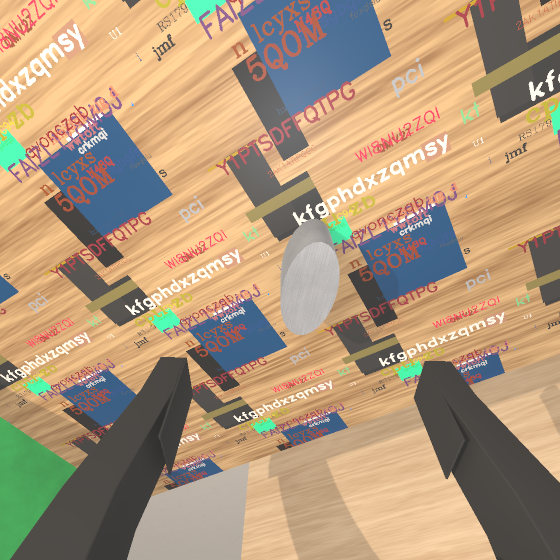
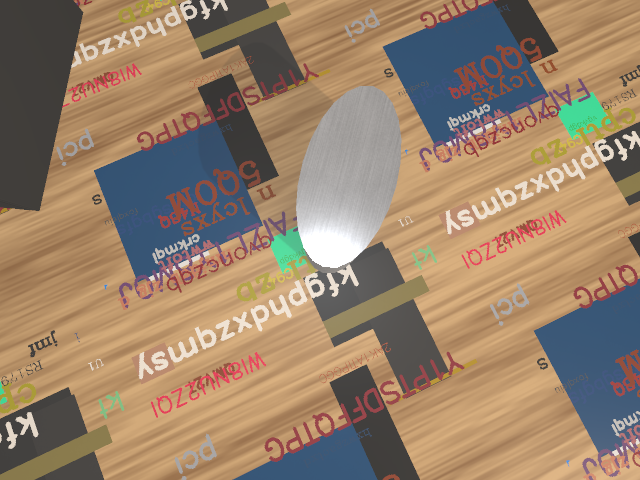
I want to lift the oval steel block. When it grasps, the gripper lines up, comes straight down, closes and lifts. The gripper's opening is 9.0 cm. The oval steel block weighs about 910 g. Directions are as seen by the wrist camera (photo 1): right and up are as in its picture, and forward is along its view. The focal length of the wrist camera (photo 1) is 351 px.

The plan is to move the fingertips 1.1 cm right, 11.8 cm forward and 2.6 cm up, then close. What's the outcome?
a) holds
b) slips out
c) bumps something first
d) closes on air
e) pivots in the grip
d
